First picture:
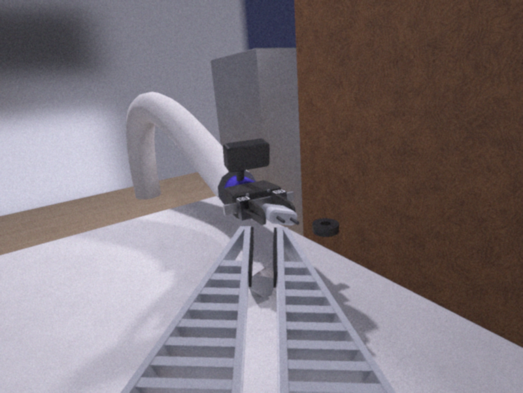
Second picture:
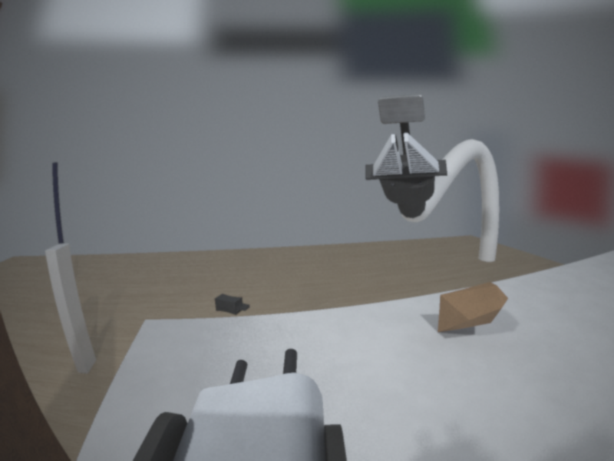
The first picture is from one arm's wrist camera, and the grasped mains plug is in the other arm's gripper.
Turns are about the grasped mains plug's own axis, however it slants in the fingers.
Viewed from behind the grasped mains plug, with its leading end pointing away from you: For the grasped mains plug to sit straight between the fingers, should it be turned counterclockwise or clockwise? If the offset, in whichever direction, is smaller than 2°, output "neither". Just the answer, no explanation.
clockwise
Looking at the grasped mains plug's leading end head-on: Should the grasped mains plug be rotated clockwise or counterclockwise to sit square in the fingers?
counterclockwise
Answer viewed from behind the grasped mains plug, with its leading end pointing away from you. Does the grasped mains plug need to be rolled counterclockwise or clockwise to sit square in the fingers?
clockwise
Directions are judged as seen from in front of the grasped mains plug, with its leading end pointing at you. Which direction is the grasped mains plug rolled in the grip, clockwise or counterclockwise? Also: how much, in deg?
18° clockwise
